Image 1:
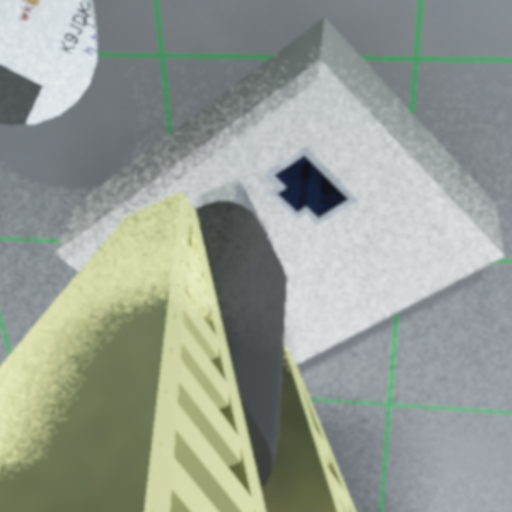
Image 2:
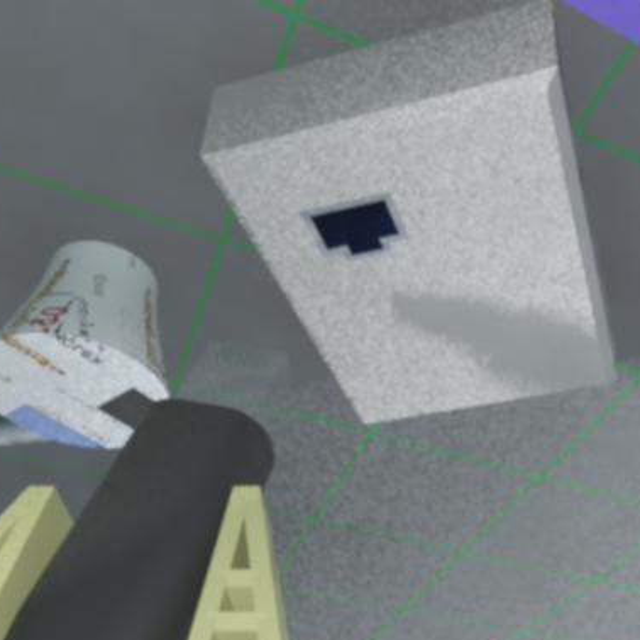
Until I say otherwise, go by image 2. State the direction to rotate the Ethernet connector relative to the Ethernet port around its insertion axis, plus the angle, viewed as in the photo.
counterclockwise, 15°

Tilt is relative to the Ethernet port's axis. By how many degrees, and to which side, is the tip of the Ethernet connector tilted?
15° to the right

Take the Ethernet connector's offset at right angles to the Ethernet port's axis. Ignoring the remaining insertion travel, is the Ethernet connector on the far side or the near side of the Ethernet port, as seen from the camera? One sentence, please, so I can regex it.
It is on the far side.

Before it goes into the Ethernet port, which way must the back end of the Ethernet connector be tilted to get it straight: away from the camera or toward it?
The back end must be tilted 7° away from the camera.

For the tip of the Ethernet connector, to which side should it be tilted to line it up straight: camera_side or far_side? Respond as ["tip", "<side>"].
["tip", "camera_side"]

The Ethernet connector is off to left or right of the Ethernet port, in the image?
Left

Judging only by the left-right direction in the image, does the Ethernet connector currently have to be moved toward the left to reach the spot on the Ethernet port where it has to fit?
No
